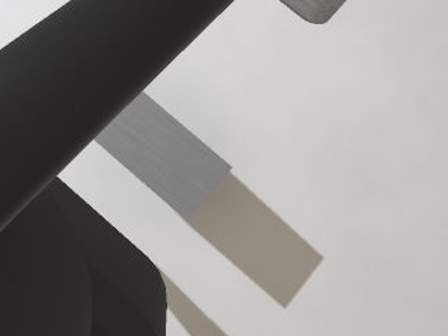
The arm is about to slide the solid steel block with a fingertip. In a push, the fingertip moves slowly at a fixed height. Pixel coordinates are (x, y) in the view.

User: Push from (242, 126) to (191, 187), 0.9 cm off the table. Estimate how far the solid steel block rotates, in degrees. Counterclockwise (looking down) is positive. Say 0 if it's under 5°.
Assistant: -33
